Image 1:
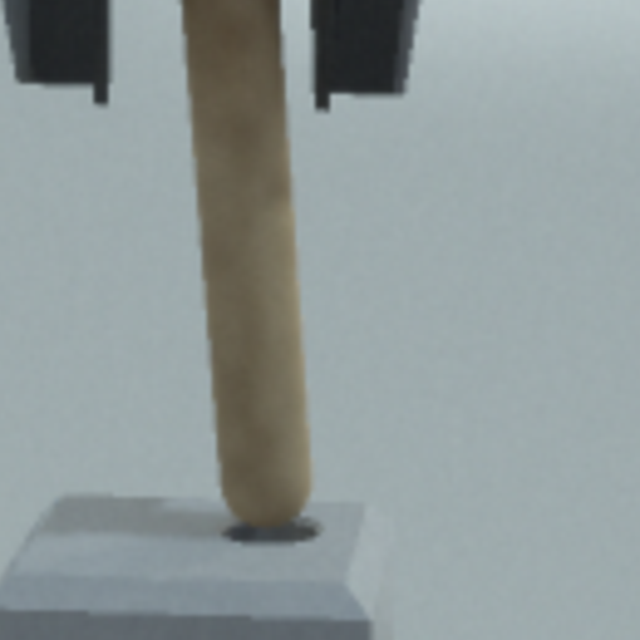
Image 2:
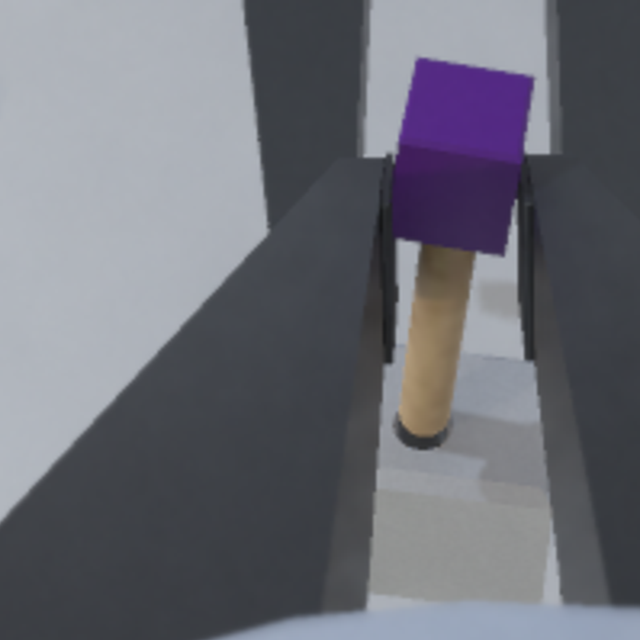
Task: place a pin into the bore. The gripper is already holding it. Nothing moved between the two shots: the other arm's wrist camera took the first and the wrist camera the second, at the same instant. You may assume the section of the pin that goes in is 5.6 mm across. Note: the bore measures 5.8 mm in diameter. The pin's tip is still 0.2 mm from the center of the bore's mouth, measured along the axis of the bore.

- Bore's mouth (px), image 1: (269, 528)
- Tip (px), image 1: (269, 525)
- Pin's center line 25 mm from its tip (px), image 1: (238, 108)
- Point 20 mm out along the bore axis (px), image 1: (266, 197)
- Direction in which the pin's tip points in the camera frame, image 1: [0.06, 0.94, 0.34]
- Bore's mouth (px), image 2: (423, 425)
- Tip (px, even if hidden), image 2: (422, 424)
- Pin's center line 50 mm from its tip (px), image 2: (467, 111)
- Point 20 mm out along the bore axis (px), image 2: (426, 313)
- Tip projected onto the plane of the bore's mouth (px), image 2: (422, 425)
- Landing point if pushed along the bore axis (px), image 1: (269, 528)
